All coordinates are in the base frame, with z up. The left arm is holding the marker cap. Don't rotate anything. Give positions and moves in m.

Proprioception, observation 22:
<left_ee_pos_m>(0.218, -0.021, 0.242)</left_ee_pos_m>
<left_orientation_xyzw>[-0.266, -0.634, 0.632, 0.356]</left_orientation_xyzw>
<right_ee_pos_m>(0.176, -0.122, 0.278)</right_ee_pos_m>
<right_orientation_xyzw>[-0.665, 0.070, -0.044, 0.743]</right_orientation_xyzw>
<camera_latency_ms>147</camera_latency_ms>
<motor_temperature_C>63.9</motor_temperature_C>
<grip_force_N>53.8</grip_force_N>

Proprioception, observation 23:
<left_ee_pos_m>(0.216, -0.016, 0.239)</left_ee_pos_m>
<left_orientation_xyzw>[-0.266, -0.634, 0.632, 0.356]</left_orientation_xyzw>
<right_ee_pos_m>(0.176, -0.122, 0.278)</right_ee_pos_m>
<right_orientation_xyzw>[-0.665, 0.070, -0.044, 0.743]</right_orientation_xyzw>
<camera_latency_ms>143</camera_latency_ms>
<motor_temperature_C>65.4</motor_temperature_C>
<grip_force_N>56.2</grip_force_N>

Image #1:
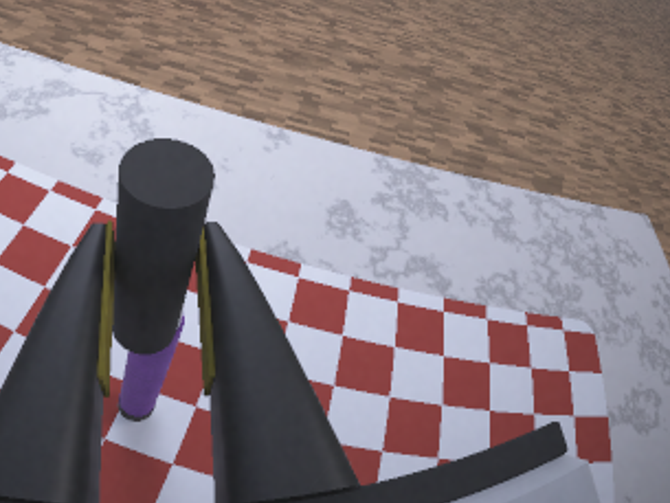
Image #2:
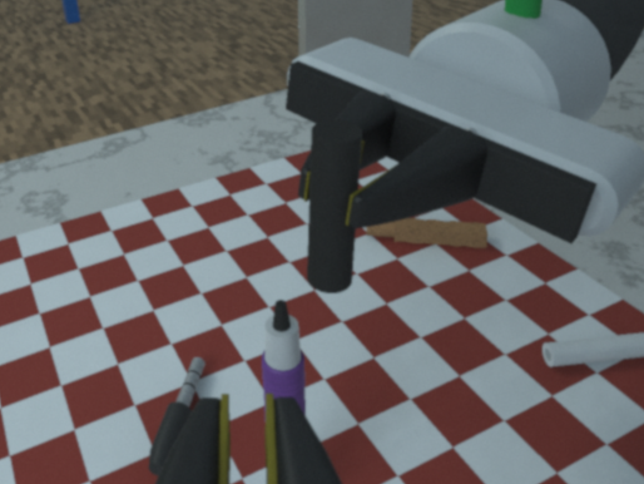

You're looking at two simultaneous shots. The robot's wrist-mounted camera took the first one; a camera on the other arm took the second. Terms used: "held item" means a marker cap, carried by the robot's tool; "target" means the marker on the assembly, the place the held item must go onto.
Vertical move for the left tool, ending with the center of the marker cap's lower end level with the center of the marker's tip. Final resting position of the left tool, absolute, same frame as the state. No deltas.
(0.216, -0.016, 0.236)

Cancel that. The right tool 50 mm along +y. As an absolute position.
(0.176, -0.072, 0.278)

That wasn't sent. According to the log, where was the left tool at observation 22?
(0.218, -0.021, 0.242)

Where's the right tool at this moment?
(0.176, -0.122, 0.278)

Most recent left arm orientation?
[-0.266, -0.634, 0.632, 0.356]
